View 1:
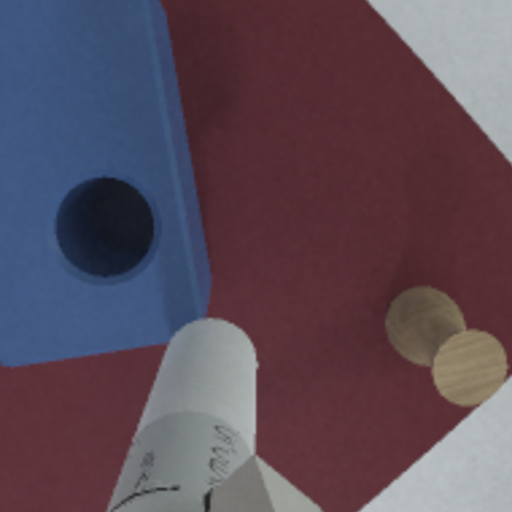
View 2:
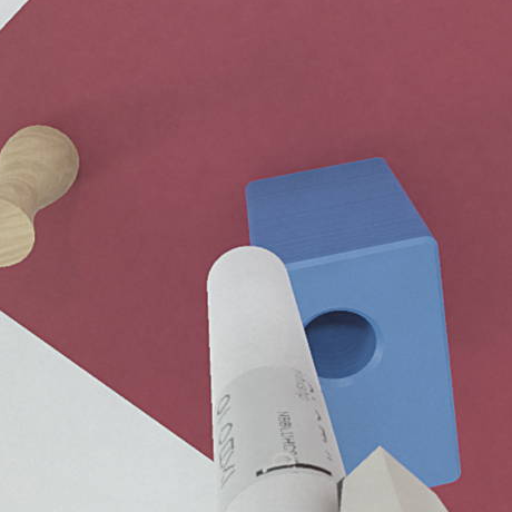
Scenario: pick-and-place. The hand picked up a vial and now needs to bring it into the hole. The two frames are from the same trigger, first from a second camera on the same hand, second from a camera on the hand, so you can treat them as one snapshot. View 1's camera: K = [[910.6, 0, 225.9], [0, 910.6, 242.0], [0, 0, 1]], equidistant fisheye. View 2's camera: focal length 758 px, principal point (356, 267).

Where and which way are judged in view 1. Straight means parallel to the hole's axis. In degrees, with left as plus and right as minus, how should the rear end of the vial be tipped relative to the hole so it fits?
-2°

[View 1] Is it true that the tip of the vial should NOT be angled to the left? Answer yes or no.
no

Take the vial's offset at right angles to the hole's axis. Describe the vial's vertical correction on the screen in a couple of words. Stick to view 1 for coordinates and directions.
Move it up

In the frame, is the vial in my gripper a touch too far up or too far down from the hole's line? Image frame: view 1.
down

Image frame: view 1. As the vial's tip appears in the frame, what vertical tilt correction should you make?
Tip tilted down

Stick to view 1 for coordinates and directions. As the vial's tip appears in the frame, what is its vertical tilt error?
Tip tilted up

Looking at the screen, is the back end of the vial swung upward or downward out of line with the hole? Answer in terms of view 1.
downward

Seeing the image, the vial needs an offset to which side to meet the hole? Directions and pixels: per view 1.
The left

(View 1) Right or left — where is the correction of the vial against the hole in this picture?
Left

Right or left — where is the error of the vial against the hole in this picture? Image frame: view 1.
Right
